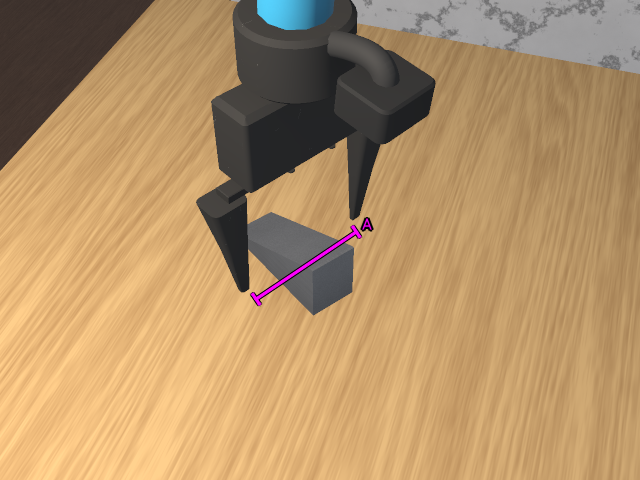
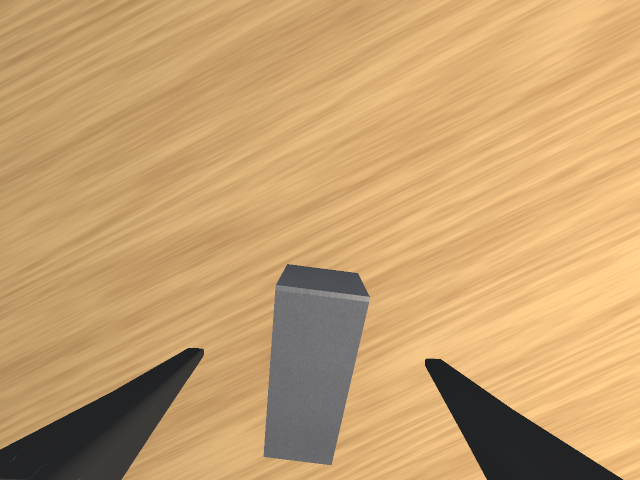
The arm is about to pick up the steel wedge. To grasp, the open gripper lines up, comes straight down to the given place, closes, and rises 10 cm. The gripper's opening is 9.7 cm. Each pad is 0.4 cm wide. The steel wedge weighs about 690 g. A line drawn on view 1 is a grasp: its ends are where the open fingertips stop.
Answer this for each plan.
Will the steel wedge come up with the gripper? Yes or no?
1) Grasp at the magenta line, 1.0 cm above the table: Yes
